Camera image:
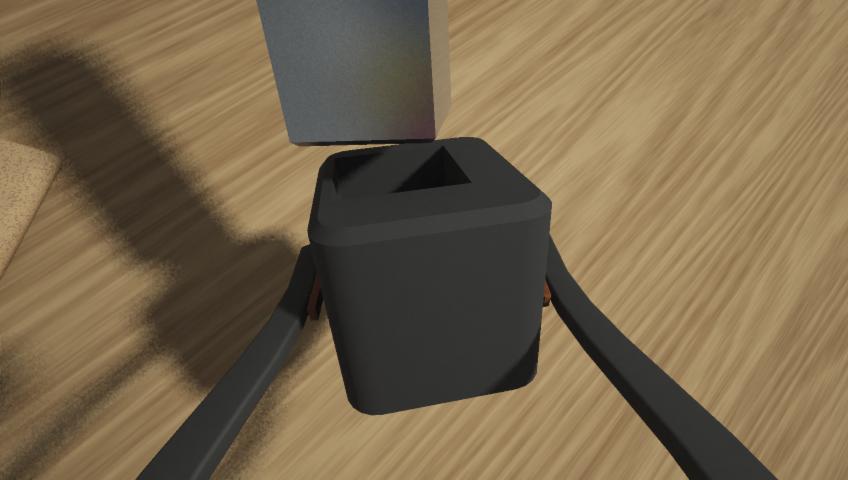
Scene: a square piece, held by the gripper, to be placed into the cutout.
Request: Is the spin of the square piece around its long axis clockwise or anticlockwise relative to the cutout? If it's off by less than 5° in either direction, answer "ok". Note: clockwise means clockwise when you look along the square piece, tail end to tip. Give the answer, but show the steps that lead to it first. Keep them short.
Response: Across its tip, its midline runs from (323, 129) to (439, 125)
Matched to the cutout, that would run from (319, 134) to (438, 120)
So it's rolled about 19° clockwise
Final answer: Clockwise
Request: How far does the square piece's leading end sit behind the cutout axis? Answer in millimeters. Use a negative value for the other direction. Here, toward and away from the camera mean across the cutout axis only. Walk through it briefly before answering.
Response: Tip at (380, 127), cutout at (395, 169)
Gap along the axis ≈ 10.4 mm
Pushed straight in, it lands at (385, 171)
Its miss has a component of 1.2 px toward the viewer
Scale that way ≈ 1.37 px/mm
Offset = 1.2 / 1.37 = 0.9 mm
Final answer: -0.9
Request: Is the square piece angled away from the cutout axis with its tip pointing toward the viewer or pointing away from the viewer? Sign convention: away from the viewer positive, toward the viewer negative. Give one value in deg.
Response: 0
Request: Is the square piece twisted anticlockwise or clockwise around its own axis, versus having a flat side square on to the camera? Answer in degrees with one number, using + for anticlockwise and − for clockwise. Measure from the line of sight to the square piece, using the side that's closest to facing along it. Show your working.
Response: Across its tip, its midline runs from (323, 129) to (439, 125)
Square to the camera, that would run from (319, 133) to (439, 121)
So it's rolled about 16° clockwise
Final answer: -16
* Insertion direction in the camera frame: [0.07, 0.87, 0.49]
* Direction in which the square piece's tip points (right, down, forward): [0.07, 0.87, 0.49]
